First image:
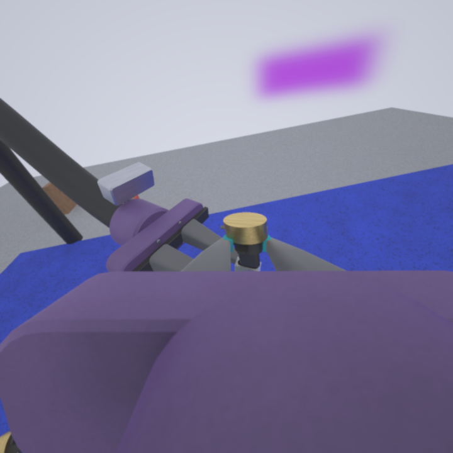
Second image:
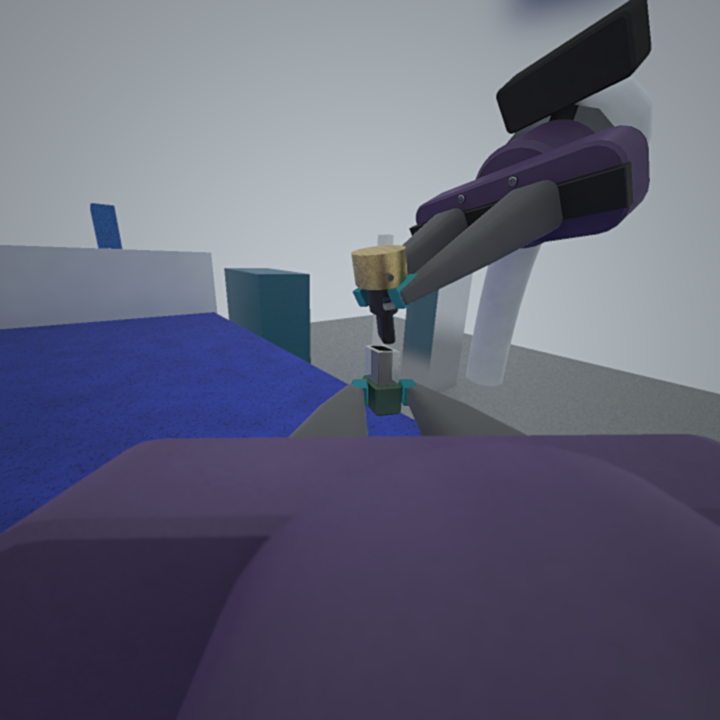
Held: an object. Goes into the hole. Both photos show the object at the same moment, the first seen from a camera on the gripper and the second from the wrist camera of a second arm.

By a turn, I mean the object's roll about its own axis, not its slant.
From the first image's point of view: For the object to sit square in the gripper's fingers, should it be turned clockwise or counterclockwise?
counterclockwise

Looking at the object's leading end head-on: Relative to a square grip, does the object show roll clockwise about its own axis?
no
